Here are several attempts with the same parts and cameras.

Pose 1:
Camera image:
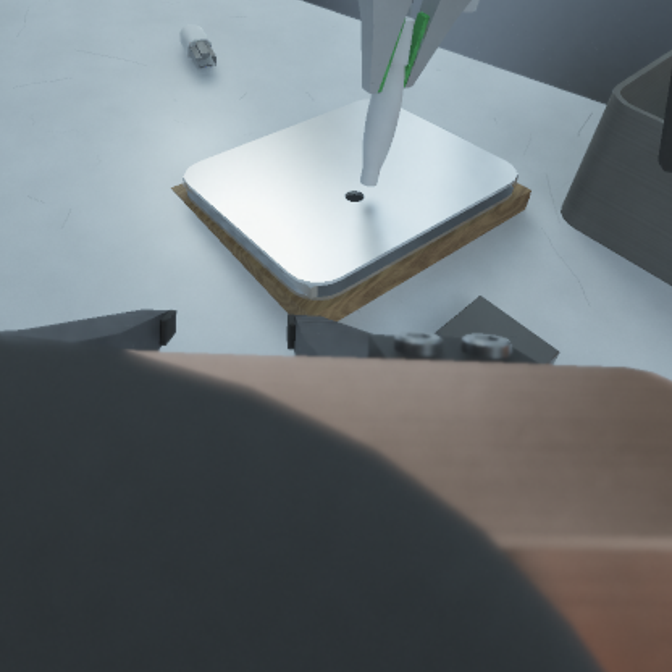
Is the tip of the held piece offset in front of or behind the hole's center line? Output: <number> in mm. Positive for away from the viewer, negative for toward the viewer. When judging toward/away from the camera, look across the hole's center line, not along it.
1

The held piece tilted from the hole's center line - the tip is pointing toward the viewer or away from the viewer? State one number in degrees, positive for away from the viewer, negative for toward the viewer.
-7.6

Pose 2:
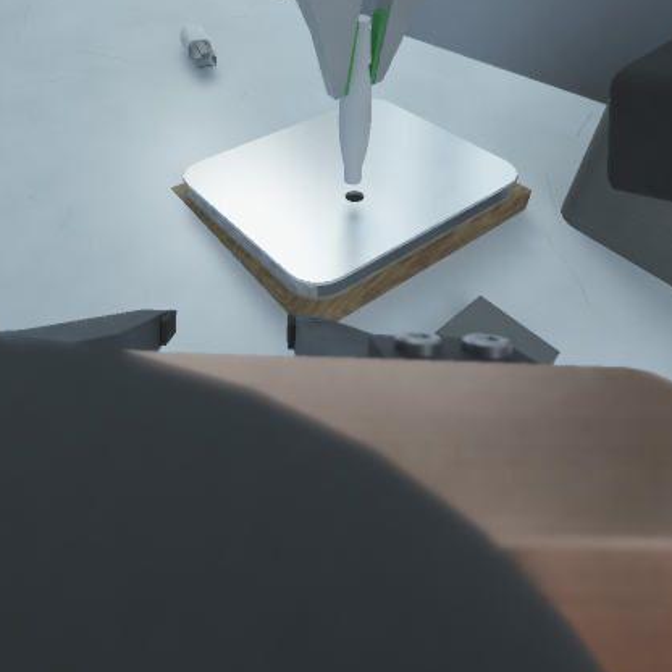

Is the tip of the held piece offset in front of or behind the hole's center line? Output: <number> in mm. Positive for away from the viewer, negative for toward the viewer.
-1

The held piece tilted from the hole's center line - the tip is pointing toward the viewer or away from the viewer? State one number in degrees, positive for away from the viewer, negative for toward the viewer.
0.0

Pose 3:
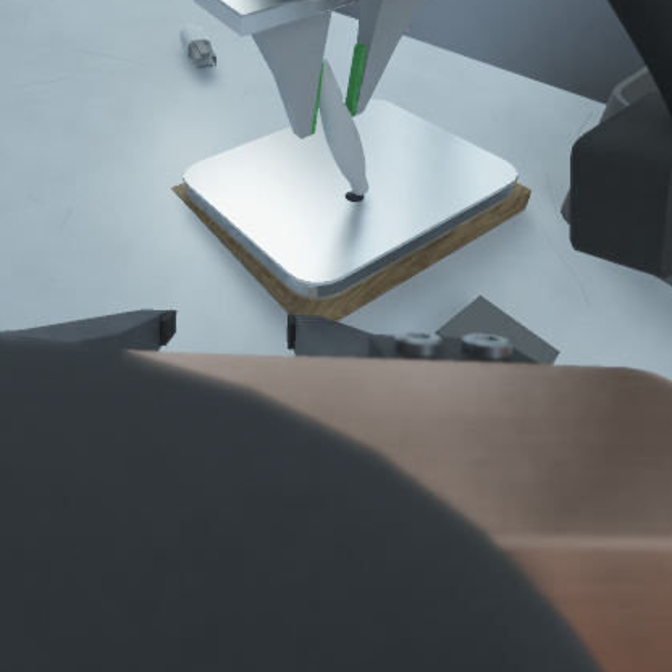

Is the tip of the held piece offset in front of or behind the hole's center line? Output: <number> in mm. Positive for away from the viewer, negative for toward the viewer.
2

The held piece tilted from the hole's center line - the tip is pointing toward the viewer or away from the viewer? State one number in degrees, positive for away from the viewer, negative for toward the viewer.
16.6

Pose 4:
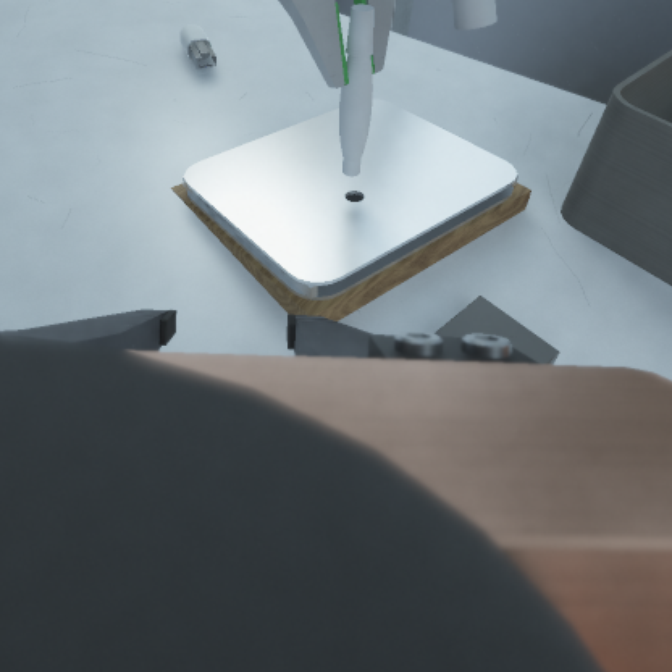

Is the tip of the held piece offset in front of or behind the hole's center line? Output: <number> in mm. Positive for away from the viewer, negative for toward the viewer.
2

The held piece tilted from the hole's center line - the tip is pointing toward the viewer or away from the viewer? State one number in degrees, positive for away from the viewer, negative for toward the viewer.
-1.5

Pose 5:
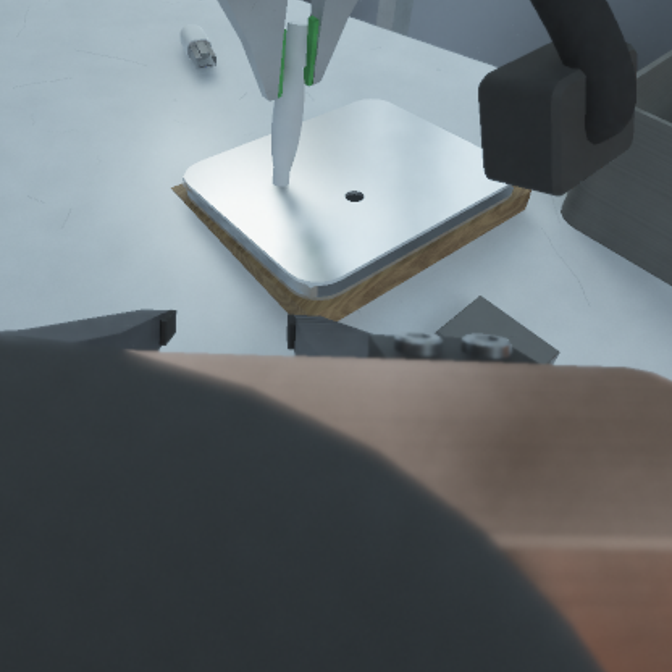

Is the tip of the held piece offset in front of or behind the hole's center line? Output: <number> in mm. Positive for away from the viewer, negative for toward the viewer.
8

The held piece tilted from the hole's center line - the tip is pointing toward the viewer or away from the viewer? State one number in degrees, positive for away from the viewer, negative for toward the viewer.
-12.1

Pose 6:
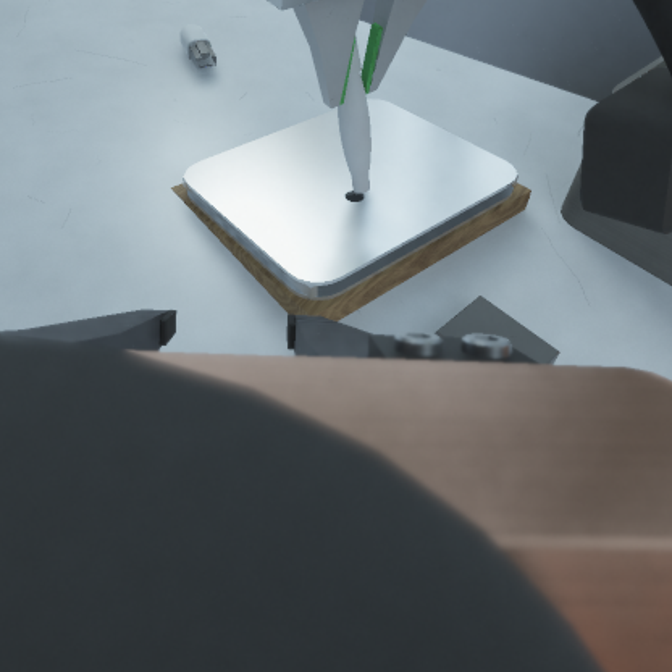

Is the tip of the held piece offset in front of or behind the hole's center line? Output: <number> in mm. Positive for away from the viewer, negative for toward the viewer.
3

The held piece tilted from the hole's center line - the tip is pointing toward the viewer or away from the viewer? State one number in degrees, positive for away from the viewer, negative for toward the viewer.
-6.7
